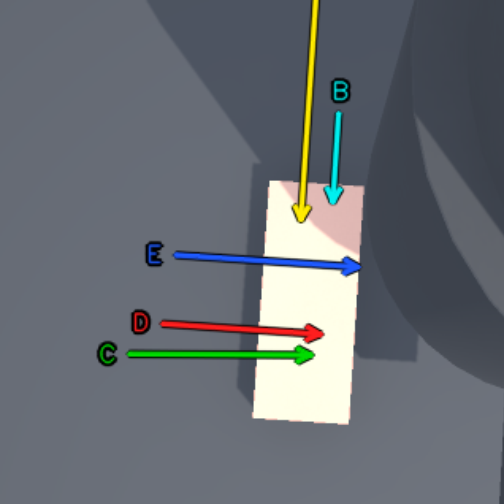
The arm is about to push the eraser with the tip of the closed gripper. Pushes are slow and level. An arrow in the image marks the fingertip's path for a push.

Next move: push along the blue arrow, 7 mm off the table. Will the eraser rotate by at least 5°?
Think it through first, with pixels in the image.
The push goes from (176, 255) to (357, 267).
In the image, it goes mostly right.
The center of mass is at (309, 302).
The push's line passes above the center of mass.
Pushing right, above the center of mass, turns it clockwise.
Answer: Yes
